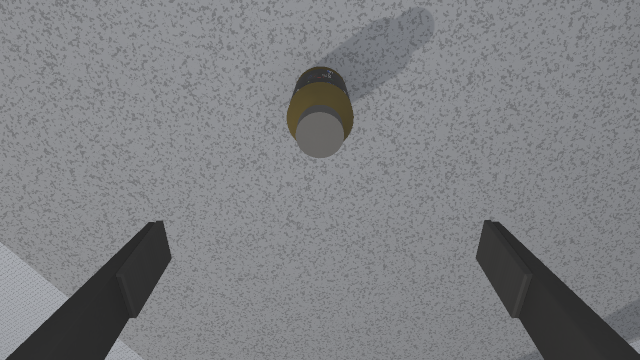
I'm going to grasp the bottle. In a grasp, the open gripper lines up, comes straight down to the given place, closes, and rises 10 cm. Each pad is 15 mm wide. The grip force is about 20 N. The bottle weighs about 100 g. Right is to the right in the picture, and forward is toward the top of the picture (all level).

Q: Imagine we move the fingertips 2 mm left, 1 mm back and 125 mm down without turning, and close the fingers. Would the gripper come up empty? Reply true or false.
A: false

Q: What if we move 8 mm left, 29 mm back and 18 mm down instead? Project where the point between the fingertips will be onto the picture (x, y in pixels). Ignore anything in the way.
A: (301, 271)

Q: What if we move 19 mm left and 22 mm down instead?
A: (273, 204)

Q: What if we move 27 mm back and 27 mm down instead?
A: (322, 254)

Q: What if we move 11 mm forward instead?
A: (323, 209)

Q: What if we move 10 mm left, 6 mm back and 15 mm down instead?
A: (294, 228)

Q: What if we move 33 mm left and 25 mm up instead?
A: (195, 294)

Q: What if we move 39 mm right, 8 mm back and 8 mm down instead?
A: (432, 245)

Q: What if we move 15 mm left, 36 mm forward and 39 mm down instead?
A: (282, 97)
